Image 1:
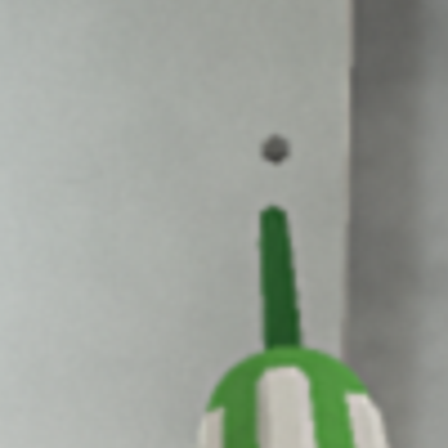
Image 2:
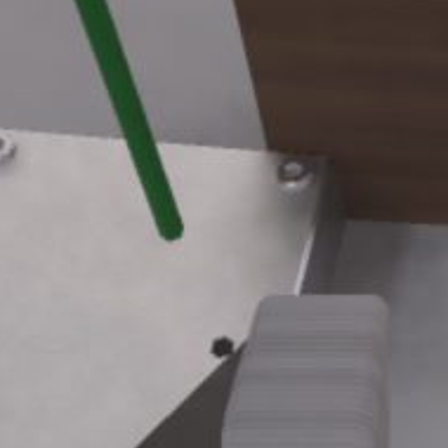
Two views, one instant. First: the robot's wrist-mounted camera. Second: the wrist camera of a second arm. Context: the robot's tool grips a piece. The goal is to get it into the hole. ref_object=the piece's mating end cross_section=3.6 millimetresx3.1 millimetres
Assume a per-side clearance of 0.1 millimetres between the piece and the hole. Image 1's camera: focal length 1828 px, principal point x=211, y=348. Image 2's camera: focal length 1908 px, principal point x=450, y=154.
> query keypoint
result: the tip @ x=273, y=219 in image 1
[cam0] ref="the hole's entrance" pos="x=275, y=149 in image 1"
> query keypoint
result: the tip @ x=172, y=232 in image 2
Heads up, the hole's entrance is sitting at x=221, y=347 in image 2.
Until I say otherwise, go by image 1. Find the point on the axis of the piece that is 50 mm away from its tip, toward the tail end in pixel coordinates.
x=284, y=362

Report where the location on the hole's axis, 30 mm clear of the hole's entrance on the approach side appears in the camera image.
x=280, y=190

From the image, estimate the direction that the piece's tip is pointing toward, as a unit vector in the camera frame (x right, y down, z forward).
[0.01, -0.32, 0.95]

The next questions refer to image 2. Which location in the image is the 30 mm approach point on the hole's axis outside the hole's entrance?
x=187, y=231

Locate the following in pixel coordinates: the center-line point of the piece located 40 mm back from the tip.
x=109, y=54

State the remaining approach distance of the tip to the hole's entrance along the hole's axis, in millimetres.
33.2 mm

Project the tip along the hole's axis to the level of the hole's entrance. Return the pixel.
x=212, y=361

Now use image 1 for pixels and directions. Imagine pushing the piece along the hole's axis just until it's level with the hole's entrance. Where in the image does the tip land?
x=268, y=170

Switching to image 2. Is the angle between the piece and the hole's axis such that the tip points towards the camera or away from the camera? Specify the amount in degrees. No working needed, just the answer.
away, 3.0°

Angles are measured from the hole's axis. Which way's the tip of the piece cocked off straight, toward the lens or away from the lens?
Away

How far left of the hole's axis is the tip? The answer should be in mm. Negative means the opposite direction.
2.0

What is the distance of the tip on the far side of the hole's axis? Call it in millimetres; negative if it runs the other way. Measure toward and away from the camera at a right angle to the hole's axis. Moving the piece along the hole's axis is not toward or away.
-2.0

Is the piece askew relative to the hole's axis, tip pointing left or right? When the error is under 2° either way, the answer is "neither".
neither

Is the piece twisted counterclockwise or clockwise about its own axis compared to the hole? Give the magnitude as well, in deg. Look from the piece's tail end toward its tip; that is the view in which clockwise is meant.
Hard to tell from this view: somewhere between 14.0° clockwise and 15.0° counterclockwise. A closer look or another angle would help.

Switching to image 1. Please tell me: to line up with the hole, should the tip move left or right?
right

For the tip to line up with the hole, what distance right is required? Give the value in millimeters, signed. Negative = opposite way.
0.9

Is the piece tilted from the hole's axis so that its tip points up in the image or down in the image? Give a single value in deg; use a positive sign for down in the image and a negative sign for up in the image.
-3.3

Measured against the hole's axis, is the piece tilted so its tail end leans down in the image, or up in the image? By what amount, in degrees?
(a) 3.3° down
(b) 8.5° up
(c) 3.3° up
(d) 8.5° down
a

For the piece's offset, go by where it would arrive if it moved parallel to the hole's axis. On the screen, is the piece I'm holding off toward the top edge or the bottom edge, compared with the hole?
bottom

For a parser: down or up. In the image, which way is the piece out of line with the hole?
down
